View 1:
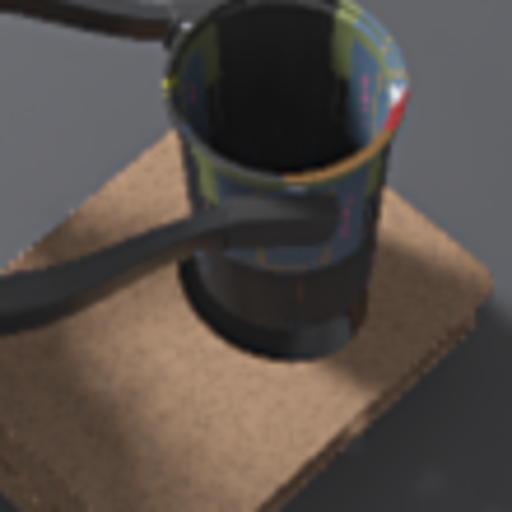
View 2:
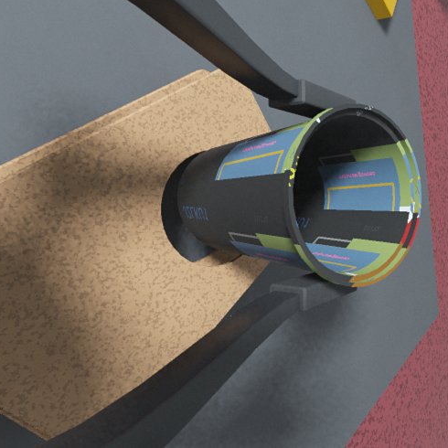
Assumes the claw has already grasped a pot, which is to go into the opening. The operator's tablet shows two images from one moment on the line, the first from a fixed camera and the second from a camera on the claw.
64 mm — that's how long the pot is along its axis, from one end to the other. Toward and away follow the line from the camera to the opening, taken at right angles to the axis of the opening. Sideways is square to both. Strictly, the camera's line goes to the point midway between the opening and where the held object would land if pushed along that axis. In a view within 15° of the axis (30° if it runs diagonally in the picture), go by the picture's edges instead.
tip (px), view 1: [284, 253]
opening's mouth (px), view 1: [272, 279]
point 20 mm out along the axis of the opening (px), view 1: [295, 227]
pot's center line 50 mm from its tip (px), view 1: [283, 120]
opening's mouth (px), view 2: [219, 208]
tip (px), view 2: [234, 197]
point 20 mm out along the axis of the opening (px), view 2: [264, 208]
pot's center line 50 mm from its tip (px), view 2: [331, 195]
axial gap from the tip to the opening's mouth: 4.3 mm
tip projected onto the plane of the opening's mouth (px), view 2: [225, 197]
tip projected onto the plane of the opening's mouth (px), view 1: [279, 264]

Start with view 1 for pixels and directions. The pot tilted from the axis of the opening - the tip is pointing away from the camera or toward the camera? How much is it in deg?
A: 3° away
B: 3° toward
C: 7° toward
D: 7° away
D

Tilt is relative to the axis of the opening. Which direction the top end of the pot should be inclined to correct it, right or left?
It should be inclined to the right.

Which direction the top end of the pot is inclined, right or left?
It is inclined to the left.

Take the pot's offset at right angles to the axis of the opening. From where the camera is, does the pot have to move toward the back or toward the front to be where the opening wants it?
front

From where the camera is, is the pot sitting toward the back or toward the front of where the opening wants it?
back
